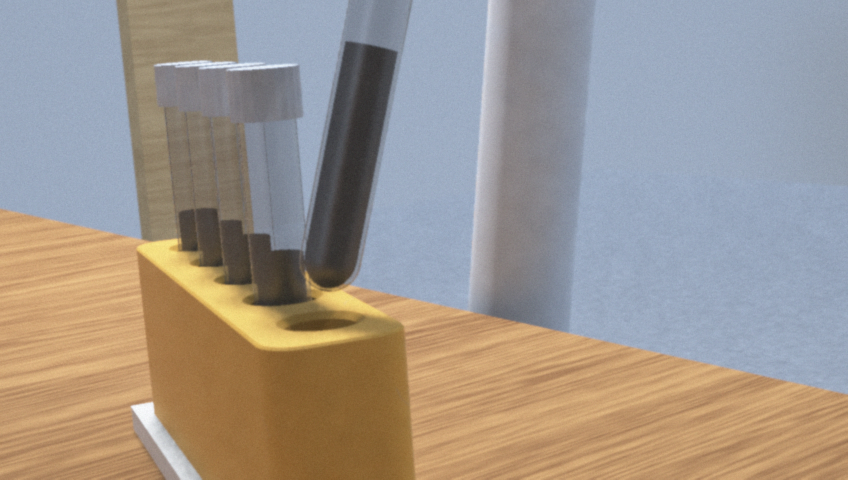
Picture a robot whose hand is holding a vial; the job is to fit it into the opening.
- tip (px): [324, 290]
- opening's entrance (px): [320, 320]
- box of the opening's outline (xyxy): [283, 311, 357, 329]
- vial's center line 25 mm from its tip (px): [343, 194]
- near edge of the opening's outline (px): [321, 329]
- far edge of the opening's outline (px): [319, 312]
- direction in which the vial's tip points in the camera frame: [-0.19, 0.98, 0.08]
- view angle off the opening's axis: 77 degrees
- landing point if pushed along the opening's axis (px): [326, 315]
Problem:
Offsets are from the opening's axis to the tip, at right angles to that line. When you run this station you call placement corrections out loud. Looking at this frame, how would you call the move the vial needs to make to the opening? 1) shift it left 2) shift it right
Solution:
1
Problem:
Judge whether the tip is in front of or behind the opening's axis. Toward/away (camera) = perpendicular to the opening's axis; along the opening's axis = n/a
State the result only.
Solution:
behind
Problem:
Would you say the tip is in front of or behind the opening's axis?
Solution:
behind
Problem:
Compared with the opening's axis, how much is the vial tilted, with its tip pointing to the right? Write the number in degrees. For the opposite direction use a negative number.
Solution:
-16
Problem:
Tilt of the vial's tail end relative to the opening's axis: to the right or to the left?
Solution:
right
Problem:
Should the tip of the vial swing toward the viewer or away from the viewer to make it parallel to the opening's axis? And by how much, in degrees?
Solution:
4 degrees away
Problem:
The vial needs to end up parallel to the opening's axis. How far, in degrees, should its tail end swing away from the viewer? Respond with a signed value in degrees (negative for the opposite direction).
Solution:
-4
